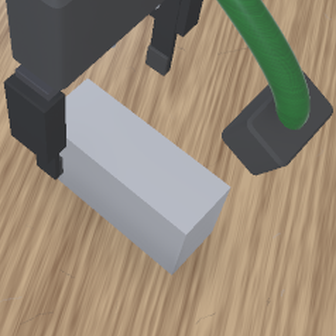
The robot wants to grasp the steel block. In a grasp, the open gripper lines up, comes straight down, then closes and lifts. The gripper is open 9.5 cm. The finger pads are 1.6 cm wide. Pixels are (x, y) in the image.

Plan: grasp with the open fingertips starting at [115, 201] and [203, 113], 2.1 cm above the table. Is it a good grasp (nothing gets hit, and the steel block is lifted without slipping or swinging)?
No.
